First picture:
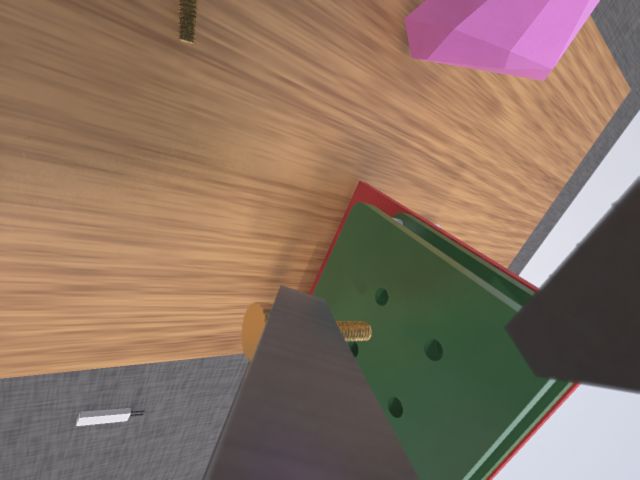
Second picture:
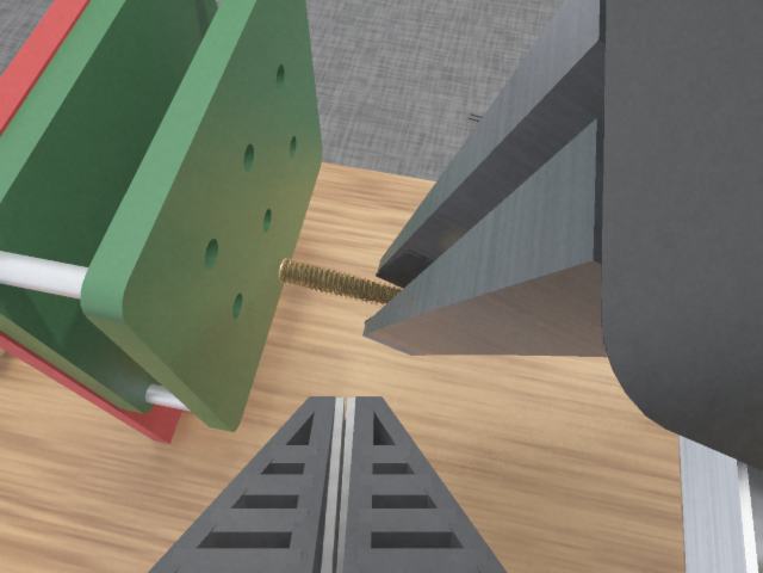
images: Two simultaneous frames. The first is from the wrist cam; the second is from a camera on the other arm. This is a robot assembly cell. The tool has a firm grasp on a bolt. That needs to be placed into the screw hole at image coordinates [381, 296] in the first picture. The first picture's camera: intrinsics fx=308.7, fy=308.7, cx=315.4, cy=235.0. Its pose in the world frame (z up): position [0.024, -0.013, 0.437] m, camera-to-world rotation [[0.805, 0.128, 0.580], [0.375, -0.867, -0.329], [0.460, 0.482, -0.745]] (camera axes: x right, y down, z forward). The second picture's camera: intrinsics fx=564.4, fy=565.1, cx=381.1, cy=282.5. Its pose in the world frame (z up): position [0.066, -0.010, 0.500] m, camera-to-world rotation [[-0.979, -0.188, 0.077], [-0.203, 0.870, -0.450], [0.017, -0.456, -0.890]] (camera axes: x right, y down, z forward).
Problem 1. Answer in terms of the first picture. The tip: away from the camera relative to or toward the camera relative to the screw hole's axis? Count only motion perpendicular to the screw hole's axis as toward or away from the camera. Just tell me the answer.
toward

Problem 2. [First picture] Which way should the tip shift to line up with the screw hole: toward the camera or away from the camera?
away

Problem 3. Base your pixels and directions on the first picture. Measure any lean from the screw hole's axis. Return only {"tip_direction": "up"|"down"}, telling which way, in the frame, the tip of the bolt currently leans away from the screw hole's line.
{"tip_direction": "down"}

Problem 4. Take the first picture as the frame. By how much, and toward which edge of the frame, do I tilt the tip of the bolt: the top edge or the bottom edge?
3° toward the top edge
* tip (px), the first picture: [365, 331]
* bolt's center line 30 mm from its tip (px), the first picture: [285, 331]
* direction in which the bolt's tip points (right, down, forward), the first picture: [0.81, 0.18, 0.56]
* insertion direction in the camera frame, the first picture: [0.81, 0.12, 0.58]
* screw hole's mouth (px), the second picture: [237, 306]
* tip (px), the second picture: [281, 269]
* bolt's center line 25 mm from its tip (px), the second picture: [387, 295]
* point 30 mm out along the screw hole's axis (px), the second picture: [360, 329]
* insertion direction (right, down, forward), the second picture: [-0.98, -0.18, 0.07]
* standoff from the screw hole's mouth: 9.9 mm
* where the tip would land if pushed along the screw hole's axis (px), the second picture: [240, 262]
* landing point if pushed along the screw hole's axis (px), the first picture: [386, 329]

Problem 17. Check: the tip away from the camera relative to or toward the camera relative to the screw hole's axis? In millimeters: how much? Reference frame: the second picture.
toward, 4.4 mm

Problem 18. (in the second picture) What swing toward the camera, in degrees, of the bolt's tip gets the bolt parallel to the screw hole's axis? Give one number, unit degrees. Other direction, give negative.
-1
